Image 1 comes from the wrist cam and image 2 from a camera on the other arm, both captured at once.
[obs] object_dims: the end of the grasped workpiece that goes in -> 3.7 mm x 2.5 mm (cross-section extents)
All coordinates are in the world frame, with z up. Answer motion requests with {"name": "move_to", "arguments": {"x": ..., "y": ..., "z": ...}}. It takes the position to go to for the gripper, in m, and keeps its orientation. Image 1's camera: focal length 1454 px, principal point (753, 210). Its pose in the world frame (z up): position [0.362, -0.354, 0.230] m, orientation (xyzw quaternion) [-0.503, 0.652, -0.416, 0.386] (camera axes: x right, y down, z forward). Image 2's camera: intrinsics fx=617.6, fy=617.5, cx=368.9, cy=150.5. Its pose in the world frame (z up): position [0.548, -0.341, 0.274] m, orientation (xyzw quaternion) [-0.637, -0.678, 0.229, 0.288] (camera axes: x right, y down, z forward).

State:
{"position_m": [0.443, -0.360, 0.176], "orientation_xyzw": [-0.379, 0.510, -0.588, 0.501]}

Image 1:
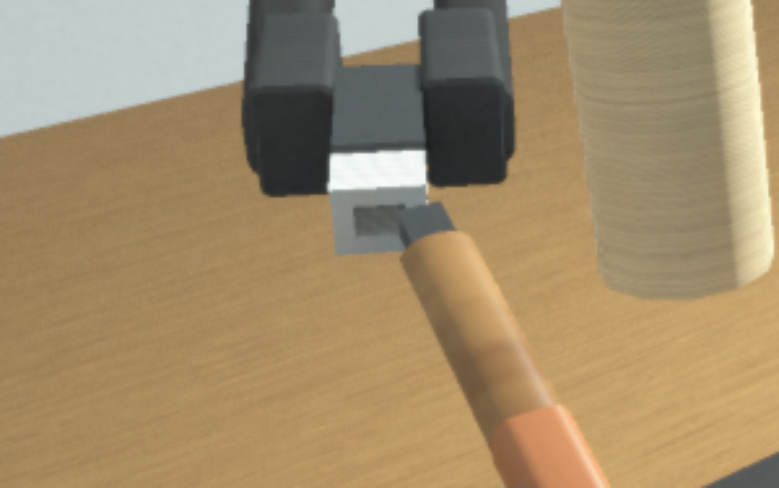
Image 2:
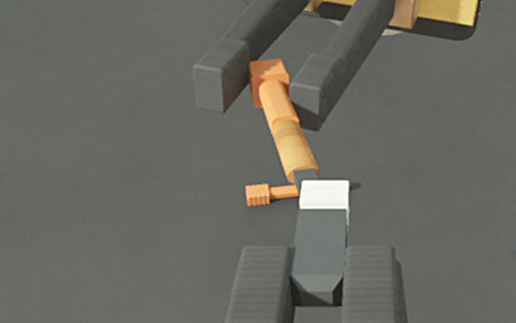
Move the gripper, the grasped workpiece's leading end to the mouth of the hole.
{"name": "move_to", "arguments": {"x": 0.444, "y": -0.357, "z": 0.176}}

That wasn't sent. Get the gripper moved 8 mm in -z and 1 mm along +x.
{"name": "move_to", "arguments": {"x": 0.444, "y": -0.360, "z": 0.168}}
